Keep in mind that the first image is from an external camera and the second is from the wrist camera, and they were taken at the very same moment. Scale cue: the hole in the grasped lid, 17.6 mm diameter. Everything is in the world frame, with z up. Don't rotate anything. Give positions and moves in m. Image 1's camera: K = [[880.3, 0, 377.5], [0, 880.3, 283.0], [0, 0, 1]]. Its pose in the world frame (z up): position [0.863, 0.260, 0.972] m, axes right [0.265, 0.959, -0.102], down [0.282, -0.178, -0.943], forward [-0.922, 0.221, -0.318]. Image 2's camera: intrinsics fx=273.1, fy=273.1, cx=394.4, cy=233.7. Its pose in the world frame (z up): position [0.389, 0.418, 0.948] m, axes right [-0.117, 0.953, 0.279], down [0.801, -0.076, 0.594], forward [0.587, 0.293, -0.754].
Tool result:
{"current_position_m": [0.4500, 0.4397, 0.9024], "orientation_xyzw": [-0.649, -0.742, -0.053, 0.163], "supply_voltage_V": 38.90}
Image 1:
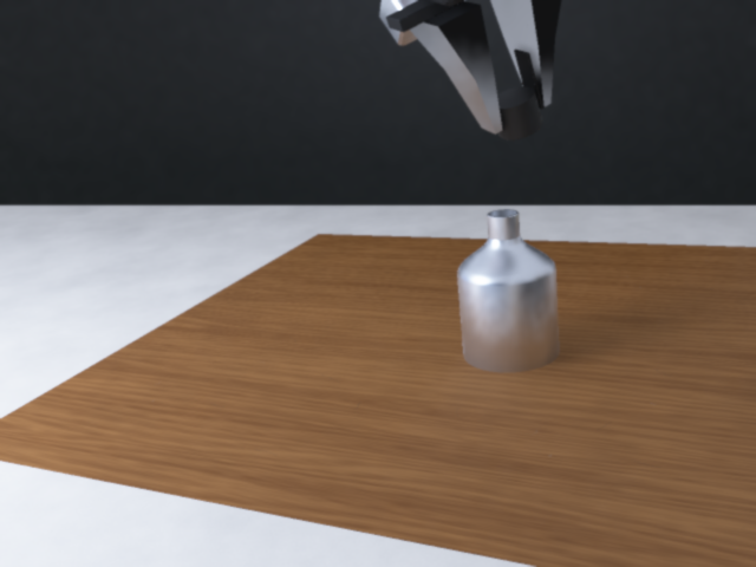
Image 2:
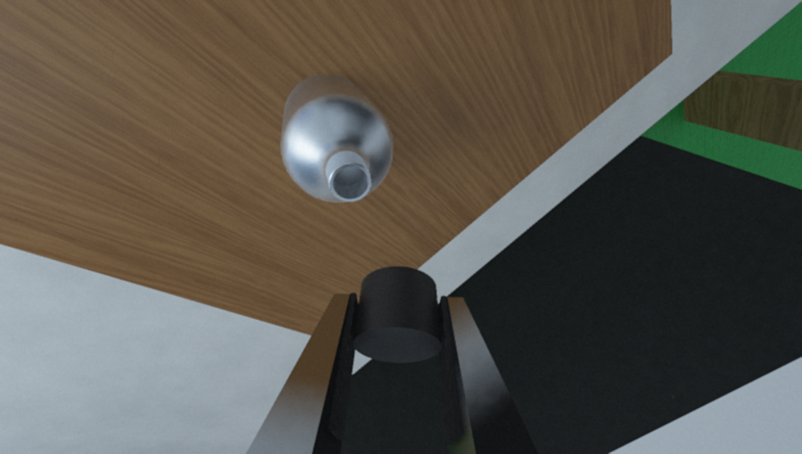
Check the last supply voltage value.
38.90 V
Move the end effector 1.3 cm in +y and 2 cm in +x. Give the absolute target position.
[0.4700, 0.4527, 0.9024]
